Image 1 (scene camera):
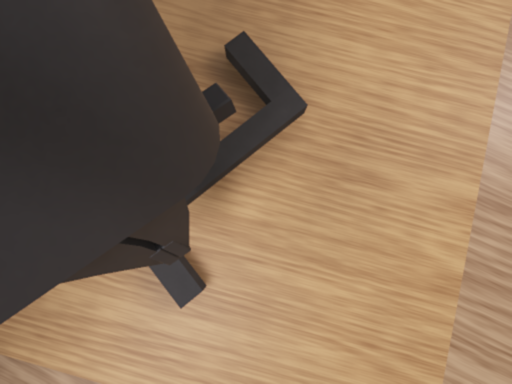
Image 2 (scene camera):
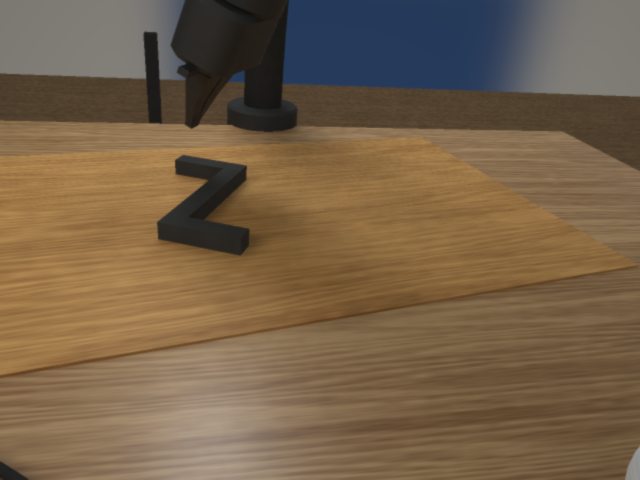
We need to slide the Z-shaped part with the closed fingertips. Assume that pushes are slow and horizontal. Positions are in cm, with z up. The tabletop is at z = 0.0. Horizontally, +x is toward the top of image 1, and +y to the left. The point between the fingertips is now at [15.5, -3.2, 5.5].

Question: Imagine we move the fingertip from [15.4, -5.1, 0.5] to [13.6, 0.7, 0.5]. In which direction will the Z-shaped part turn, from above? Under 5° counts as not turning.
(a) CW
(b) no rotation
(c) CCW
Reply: a
